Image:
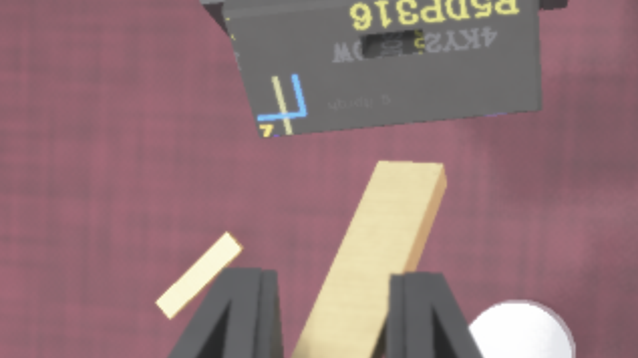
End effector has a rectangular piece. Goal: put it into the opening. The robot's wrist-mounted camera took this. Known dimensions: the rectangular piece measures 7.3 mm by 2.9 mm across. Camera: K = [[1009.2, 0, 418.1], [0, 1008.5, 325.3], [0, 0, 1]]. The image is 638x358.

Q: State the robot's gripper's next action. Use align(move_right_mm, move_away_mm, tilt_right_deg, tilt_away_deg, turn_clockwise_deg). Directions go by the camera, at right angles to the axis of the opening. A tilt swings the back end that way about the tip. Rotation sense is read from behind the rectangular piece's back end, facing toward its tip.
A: align(-2.8, -2.4, 14, -3, 2)

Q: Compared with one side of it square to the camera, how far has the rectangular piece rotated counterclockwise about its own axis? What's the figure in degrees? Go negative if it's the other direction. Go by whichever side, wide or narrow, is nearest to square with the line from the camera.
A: 26
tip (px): [412, 172]
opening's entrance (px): [392, 44]
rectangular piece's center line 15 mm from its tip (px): [373, 269]
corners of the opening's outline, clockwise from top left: [359, 35], [422, 28], [425, 52], [363, 58]
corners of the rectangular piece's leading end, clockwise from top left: [378, 160], [443, 163], [447, 184], [383, 181]
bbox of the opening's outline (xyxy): [359, 28, 425, 58]
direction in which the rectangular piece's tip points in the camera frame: [0.26, -0.73, 0.63]
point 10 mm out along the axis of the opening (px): [390, 91]
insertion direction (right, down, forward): [0.01, -0.74, 0.68]
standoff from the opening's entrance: 21 mm
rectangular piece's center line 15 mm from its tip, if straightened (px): [411, 269]
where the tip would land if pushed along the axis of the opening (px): [414, 61]
